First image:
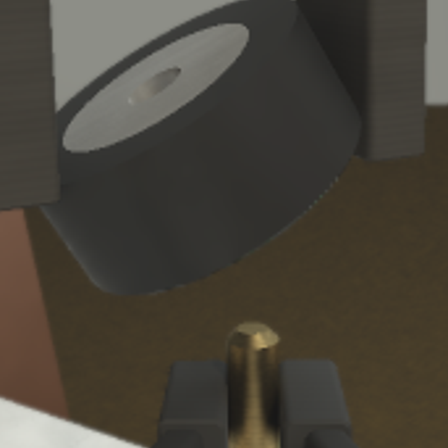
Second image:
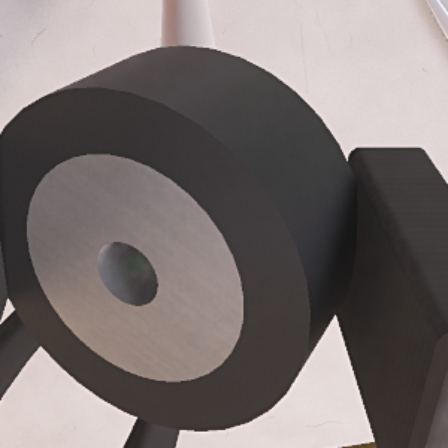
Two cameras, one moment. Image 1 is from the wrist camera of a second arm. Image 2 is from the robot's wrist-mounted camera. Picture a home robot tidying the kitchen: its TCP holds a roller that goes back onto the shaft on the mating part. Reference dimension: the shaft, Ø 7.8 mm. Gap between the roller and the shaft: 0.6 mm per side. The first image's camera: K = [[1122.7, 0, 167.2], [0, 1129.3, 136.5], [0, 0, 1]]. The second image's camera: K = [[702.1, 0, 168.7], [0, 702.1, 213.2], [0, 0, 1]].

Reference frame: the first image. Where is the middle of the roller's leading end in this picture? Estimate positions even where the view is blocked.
x=222, y=193
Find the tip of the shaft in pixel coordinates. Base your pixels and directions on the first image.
x=252, y=328
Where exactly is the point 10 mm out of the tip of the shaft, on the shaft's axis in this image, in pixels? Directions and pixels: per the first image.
x=251, y=263
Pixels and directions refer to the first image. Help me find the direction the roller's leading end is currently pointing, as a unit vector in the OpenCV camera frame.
[0.51, 0.80, 0.32]
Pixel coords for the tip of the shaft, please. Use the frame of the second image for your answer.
x=198, y=199
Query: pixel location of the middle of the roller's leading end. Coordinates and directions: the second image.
x=203, y=207
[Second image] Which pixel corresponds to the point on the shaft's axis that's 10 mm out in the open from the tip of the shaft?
x=200, y=231
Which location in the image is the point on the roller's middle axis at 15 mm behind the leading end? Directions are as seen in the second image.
x=148, y=255
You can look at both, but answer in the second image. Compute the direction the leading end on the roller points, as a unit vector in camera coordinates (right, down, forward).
[0.50, -0.42, 0.76]
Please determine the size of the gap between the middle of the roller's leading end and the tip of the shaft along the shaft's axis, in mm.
18
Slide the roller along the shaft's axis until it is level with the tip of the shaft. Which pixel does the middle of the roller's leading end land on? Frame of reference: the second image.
x=198, y=150
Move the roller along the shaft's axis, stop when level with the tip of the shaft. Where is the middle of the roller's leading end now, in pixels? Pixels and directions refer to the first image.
x=225, y=307
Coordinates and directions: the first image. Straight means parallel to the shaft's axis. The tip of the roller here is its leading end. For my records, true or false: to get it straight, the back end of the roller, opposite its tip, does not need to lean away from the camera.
False
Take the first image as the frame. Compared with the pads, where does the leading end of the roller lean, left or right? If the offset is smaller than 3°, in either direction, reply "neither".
right
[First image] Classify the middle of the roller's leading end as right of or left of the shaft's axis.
left
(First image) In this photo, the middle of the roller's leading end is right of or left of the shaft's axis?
left
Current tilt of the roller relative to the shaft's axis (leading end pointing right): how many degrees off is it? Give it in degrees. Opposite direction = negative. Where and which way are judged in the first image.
29
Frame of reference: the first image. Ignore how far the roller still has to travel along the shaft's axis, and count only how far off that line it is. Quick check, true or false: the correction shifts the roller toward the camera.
True
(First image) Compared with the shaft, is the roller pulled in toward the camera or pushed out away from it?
Pushed out
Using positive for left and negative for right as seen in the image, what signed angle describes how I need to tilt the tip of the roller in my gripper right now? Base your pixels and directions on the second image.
30°
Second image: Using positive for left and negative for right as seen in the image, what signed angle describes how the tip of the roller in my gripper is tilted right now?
-30°
